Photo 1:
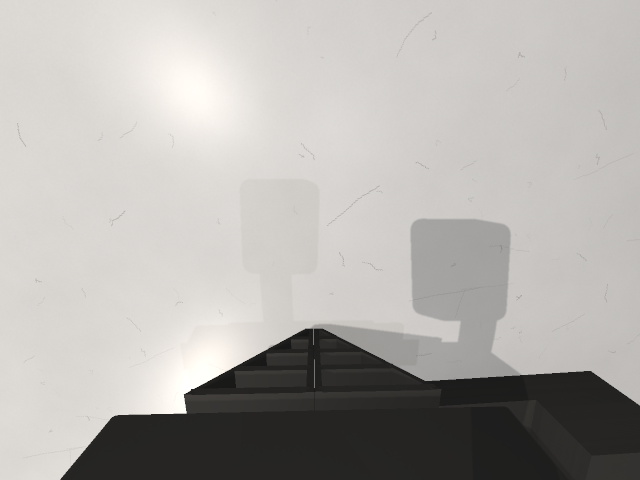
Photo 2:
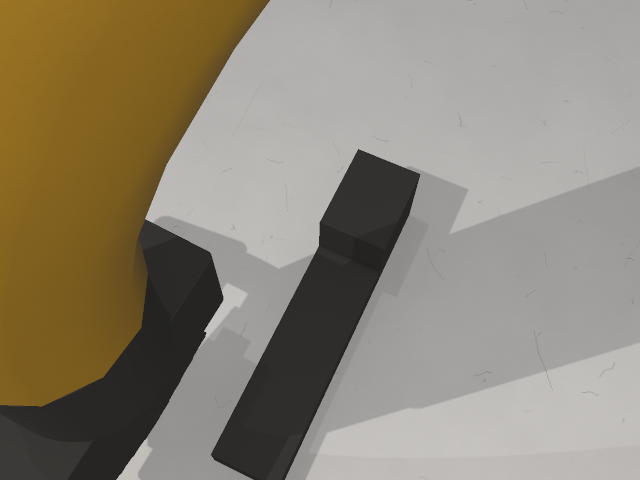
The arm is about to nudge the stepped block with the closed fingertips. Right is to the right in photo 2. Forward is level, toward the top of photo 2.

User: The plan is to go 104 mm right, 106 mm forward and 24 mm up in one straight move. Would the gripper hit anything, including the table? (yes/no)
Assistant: yes
